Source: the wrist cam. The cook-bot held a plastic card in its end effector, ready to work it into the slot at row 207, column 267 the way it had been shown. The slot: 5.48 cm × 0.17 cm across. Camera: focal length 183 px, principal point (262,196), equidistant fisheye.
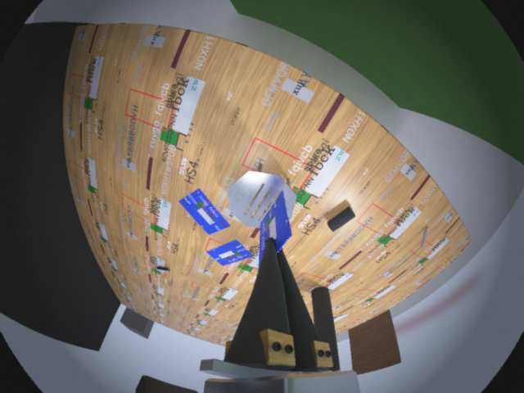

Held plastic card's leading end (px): (271,207)
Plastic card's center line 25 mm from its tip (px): (271,218)
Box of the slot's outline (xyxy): [258, 191, 278, 220]
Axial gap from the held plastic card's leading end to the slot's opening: 11.9 mm
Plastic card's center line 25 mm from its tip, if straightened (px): (269,220)
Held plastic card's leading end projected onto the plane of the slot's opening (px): (271,201)

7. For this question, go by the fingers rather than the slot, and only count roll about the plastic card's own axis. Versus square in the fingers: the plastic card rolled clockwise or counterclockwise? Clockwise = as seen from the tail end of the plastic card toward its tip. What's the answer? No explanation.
Counterclockwise

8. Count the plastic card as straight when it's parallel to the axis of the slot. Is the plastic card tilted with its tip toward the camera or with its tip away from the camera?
It's tilted 7° with its tip away from the camera.

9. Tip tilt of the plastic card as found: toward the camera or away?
As found, the tip is tilted 7° away from the camera.

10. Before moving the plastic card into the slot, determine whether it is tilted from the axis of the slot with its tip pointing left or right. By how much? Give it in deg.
Left, 4 degrees

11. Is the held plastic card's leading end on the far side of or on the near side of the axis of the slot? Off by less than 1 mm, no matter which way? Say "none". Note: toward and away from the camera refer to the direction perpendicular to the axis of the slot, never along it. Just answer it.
Near side

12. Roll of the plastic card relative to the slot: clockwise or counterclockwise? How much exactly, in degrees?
Clockwise, 1 degree
